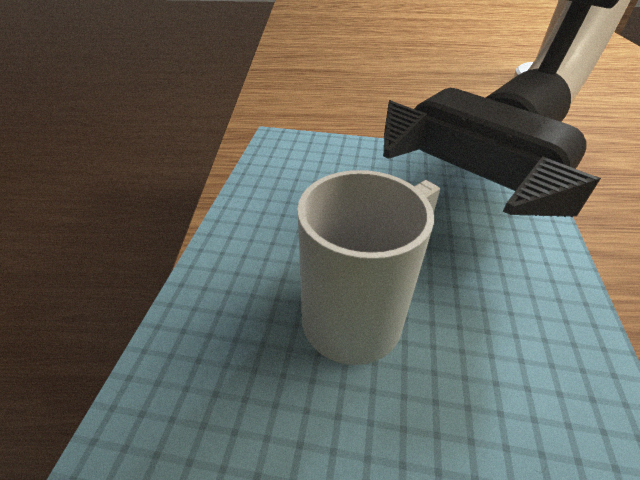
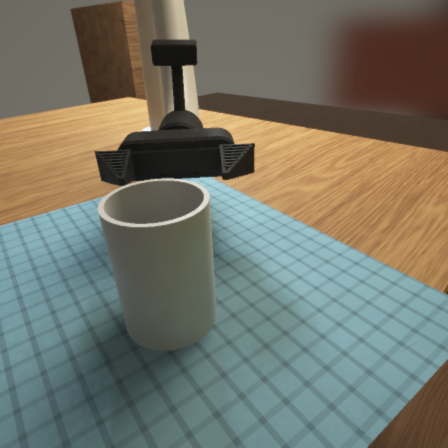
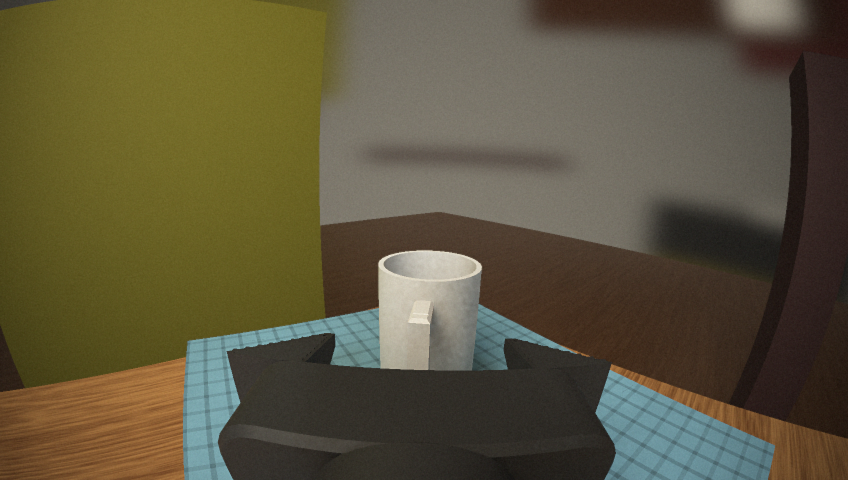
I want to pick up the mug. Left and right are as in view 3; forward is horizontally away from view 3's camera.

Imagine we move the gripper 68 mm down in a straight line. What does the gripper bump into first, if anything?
The table
